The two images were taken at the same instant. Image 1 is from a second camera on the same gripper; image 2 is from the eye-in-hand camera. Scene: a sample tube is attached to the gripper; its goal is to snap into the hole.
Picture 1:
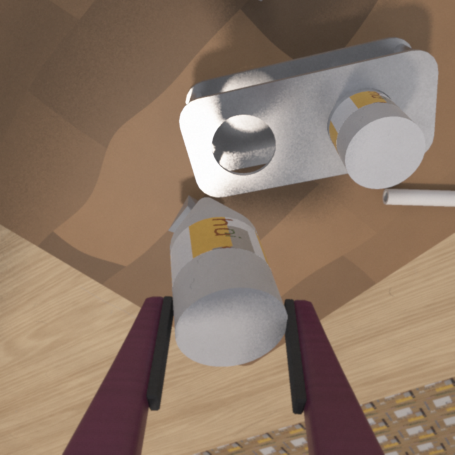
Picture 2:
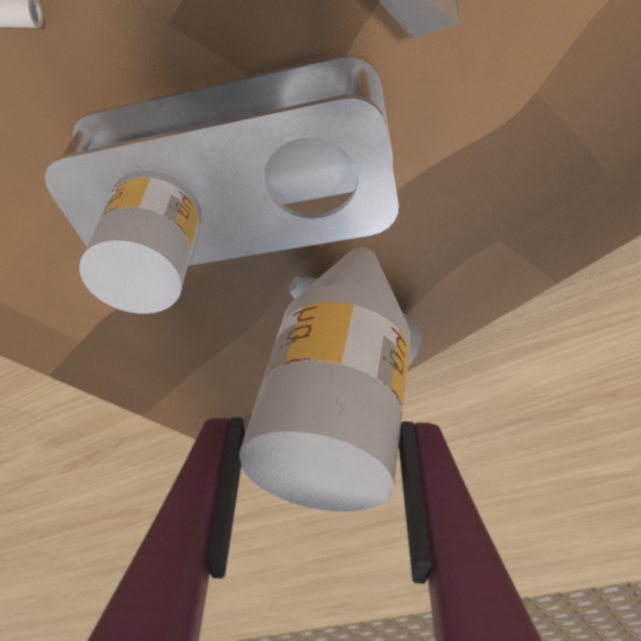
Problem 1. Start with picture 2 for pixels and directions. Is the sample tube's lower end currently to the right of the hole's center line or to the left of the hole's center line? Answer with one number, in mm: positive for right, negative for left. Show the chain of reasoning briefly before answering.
Leading end at (362, 258), hole at (310, 180)
Gap along the axis ≈ 38.6 mm
Pushed straight in, it lands at (358, 165)
Its miss has a component of 47.2 px right
Scale that way ≈ 3.59 px/mm
Offset = 47.2 / 3.59 = 13.1 mm
Answer: 13.1
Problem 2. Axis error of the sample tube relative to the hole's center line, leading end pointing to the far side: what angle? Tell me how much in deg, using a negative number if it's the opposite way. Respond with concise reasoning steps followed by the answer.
If it were straight, the sample tube would be seen about 41° from end-on
It's seen about 41° from end-on
Its tail end leans 41 - 41 = 0°
Answer: 0
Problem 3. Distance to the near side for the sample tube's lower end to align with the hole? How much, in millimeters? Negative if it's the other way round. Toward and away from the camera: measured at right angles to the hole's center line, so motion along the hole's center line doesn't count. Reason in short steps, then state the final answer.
Picture 2: leading end at (362, 258), hole at (310, 180)
Picture 1: leading end at (206, 205), hole at (243, 146)
Let g be the gap along the axis, d the offset away from picture 2's camera, and s the offset to the right in picture 2
s ≈ 13.2 mm
In picture 2 it looks 16.5 mm out along the axis: 0.55 g + 0.83 d - 0.06 s = 16.5
In picture 1 it looks 19.0 mm out along the axis: 0.39 g - 0.92 d - 0.05 s = 19.0
Solving: g = 38.8 mm, d = -4.9 mm
Answer: -4.9
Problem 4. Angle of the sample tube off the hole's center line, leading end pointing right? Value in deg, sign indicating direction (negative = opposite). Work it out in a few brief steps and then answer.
Leading end at (362, 258)
50 mm back along its center line: (320, 449)
If it were straight, that would be at (370, 453)
The difference has a component of 49.9 px left
At about 5.9 px/mm, that's 49.9 / 5.9 = 8.5 mm
Its tail end leans asin(8.5 / 50) = 10° that way, so its leading end points right
Answer: 10
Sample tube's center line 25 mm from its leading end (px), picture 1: (215, 250)
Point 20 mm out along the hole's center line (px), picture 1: (244, 168)
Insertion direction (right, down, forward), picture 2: [0.02, -0.73, 0.68]
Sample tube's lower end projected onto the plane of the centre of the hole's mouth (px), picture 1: (211, 157)
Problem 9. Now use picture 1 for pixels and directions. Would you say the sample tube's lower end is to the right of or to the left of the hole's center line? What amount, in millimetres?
12.9 mm left
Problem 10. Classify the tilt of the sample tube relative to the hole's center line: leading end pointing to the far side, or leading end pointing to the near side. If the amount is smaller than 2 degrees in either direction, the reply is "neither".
neither
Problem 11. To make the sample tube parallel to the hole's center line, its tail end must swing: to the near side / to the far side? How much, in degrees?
1 degree to the far side
